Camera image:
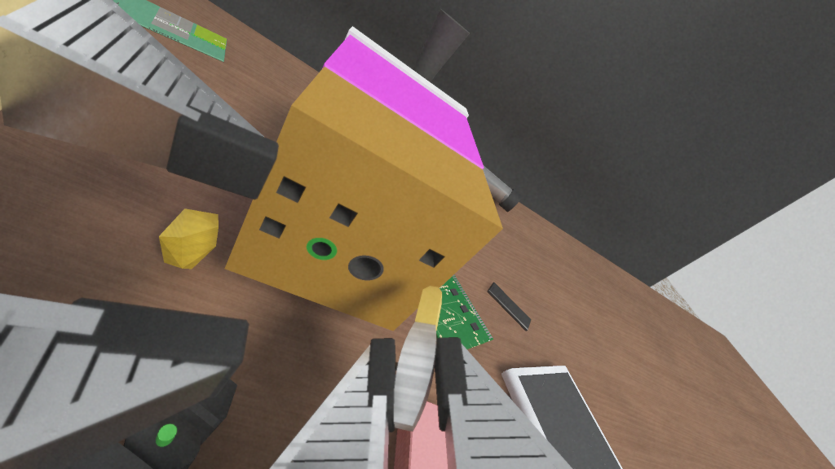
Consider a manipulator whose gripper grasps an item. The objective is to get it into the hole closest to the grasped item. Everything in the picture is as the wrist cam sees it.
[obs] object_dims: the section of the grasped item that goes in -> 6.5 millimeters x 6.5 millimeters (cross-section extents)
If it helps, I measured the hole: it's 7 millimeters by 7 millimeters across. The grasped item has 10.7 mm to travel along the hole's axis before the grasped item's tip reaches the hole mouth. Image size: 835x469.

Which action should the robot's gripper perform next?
Tilt the item's tail end 12.6° to the right, pivoting on its leading end. Twist it 34.8° clockwise, as seen from its tail end. Move the item 4.7 mm nearer to the camera. Then push it straight in.
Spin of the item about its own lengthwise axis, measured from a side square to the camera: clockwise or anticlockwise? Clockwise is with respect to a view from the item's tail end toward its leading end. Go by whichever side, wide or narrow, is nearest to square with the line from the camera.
anticlockwise
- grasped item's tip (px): (434, 289)
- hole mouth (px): (431, 258)
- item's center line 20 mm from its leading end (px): (422, 339)
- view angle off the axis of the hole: 43.9°
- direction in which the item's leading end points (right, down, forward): [0.21, -0.64, 0.73]
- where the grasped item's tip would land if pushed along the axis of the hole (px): (432, 267)
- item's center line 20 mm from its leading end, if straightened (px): (437, 339)
